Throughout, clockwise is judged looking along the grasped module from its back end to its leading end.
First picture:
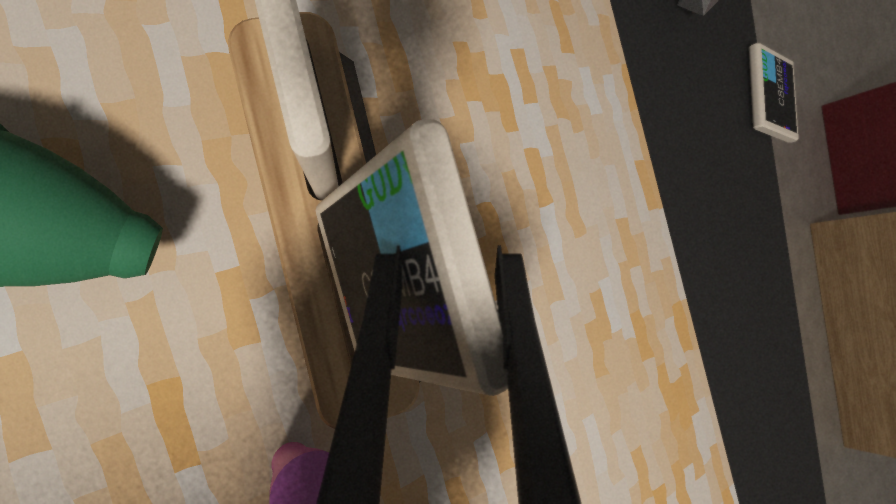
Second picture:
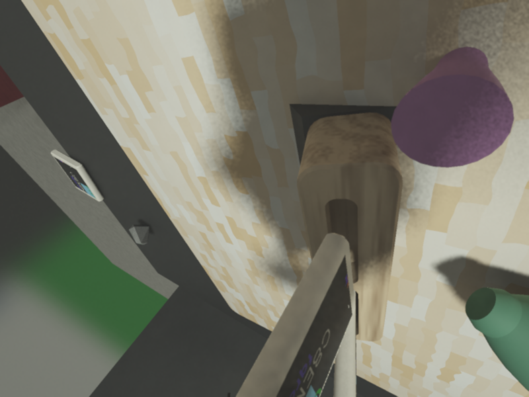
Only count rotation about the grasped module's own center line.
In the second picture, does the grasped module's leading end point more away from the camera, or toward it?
Away
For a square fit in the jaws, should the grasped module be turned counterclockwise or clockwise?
Clockwise
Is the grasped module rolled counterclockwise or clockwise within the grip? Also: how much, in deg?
18 deg counterclockwise
